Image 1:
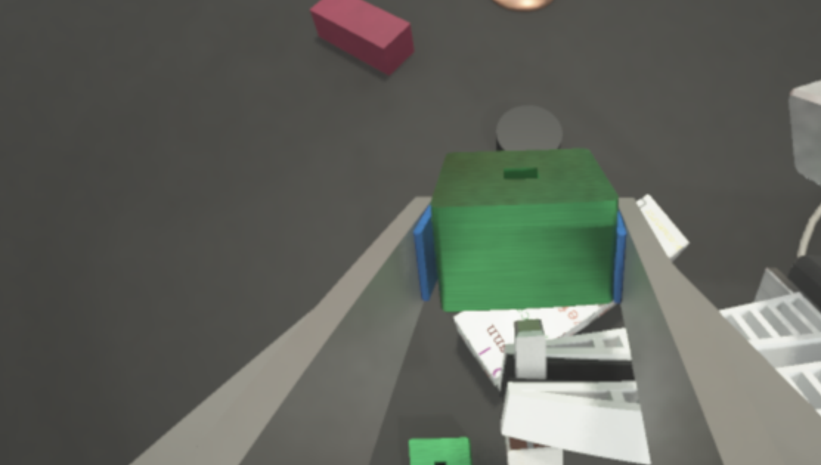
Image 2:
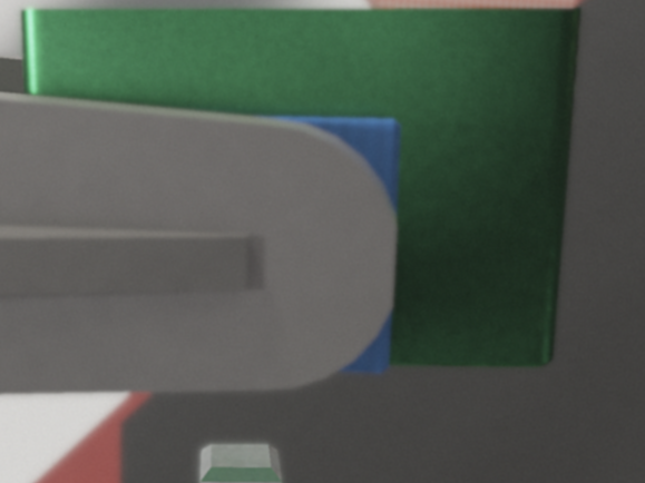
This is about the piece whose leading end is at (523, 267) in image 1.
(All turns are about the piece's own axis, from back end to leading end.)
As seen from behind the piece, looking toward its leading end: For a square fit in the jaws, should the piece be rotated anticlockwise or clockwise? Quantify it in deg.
clockwise, 6°
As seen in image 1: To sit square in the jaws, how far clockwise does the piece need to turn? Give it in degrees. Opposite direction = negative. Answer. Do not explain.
6
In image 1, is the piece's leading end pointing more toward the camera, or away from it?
away
